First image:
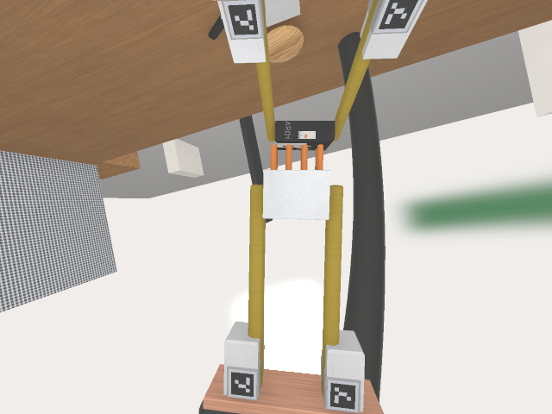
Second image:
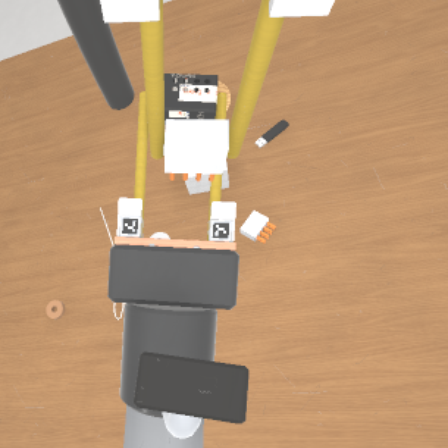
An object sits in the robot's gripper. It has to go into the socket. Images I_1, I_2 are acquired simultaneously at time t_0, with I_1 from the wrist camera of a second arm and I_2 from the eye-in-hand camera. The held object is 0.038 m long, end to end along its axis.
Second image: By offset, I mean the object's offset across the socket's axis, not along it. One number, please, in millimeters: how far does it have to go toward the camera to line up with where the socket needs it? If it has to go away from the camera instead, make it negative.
-89.2 mm
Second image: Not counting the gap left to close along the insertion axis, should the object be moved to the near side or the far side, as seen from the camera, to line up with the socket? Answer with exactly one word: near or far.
far
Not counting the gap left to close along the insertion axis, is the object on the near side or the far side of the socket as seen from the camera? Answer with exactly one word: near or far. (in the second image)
near
